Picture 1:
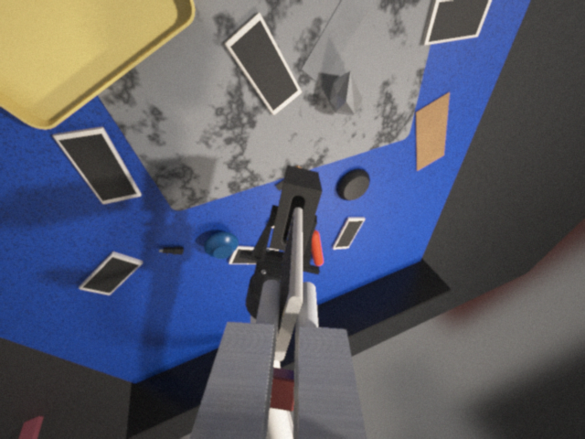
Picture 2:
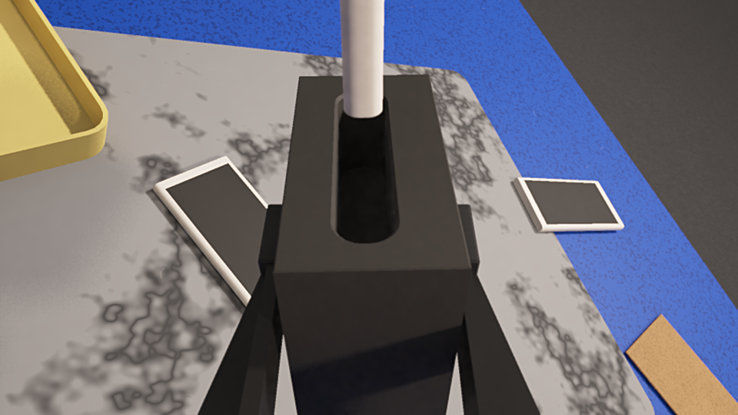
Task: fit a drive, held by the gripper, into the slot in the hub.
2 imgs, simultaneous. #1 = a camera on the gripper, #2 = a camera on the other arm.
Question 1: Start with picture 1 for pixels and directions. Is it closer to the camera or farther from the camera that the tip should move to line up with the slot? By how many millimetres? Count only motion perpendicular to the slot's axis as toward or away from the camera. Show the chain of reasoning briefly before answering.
Picture 1: tip at x=292, y=233, slot at x=292, y=222
Picture 2: tip at x=360, y=49, slot at x=363, y=154
Let g be the gap along the axis, d the offset away from picture 1's camera, and s the offset to the right in picture 1
s ≈ 0.2 mm
In picture 1 it looks 9.4 mm out along the axis: 0.47 g + 0.88 d = 9.4
In picture 2 it looks 20.8 mm out along the axis: 0.81 g - 0.58 d + 0.1 s = 20.8
Solving: g = 24.1 mm, d = -2.2 mm
Answer: Farther, 2.2 mm

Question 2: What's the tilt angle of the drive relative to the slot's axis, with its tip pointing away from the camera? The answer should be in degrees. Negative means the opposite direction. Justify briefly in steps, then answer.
If it were straight, the drive would be seen about 31° from end-on
It's seen about 31° from end-on
Its rear end leans 31 - 31 = 0°
Answer: 0

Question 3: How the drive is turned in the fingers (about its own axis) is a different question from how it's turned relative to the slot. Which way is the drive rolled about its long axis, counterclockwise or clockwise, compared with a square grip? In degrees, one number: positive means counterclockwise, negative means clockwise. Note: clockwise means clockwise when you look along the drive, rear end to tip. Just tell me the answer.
-10
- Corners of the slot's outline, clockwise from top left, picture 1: x=292, y=194, x=306, y=197, x=292, y=246, x=281, y=244
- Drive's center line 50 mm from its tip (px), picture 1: x=289, y=270
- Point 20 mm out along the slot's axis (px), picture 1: x=292, y=232
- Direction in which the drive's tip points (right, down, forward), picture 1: [0.03, -0.46, 0.89]
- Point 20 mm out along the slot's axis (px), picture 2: x=362, y=74
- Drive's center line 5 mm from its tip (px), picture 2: x=360, y=26
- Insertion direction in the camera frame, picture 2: [0.00, 0.75, 0.66]
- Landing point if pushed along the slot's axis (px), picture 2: x=362, y=148
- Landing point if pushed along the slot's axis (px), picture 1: x=293, y=220

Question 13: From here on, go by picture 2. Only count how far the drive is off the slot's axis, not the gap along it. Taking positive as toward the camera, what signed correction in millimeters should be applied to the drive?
+2.2 mm
